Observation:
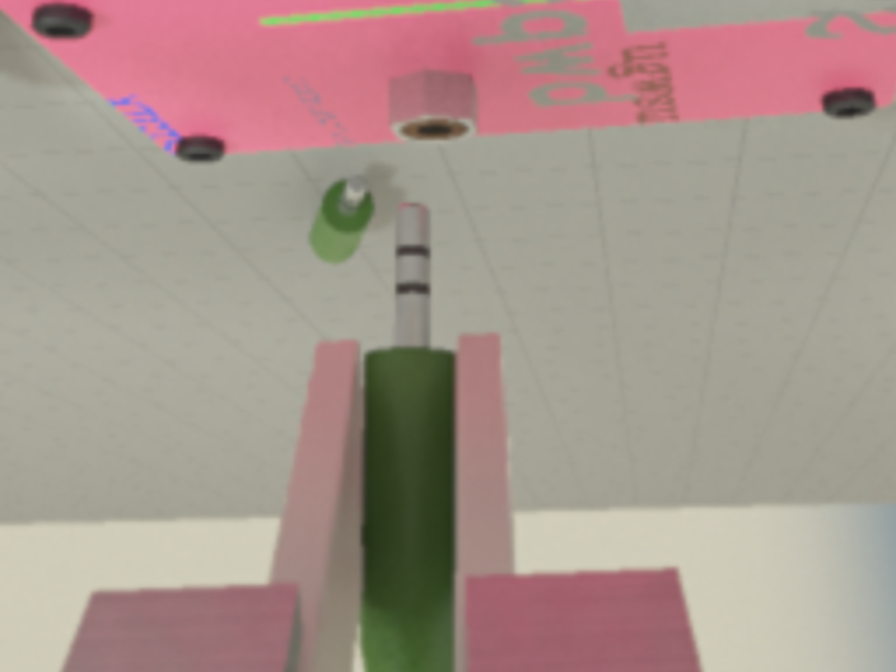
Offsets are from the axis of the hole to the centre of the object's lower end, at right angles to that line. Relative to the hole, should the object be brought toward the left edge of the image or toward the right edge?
It should be brought toward the right edge.

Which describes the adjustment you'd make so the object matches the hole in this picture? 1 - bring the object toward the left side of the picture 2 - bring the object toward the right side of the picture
2

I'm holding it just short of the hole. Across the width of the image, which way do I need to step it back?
To the right.
